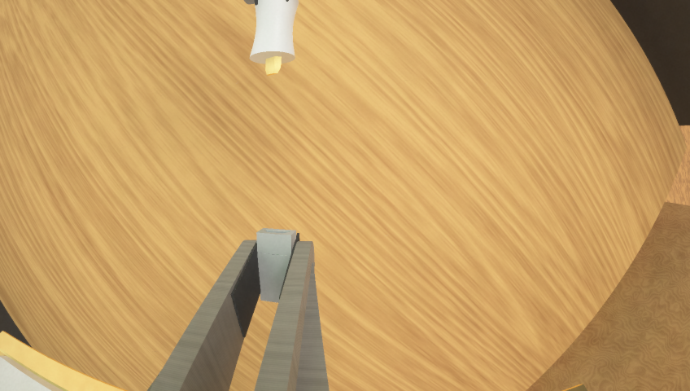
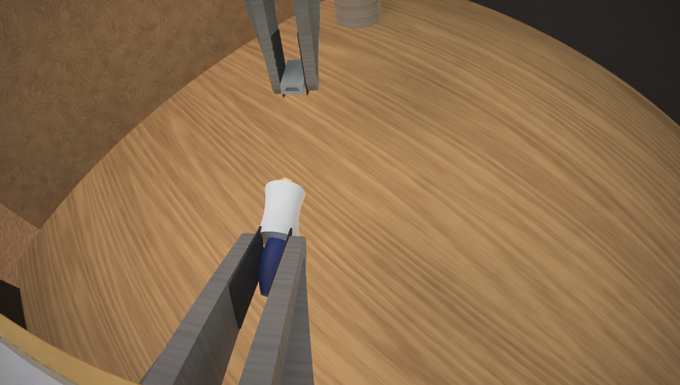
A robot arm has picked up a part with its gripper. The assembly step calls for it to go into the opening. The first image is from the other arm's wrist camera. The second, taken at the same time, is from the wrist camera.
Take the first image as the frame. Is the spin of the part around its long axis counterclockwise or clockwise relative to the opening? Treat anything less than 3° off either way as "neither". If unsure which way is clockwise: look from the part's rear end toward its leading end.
Clockwise

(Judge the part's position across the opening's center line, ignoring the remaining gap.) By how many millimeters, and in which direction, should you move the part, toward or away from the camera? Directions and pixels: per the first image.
6.6 mm toward the camera

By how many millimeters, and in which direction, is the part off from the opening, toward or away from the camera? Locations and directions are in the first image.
6.6 mm away from the camera

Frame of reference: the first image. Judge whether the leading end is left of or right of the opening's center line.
Left
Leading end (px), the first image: (271,74)
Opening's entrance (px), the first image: (276,231)
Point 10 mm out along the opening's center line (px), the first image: (275,200)
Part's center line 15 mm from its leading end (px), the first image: (274,32)
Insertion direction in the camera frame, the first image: [-0.03, 0.99, 0.15]
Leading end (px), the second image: (287,179)
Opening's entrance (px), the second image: (292,89)
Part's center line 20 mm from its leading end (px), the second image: (280,224)
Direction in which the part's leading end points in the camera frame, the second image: [0.03, -0.84, 0.55]
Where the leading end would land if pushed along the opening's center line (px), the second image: (301,98)
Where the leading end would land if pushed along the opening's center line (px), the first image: (269,226)

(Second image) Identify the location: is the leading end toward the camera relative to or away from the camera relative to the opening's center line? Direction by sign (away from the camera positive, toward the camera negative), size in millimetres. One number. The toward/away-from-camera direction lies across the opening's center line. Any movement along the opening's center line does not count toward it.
4.1
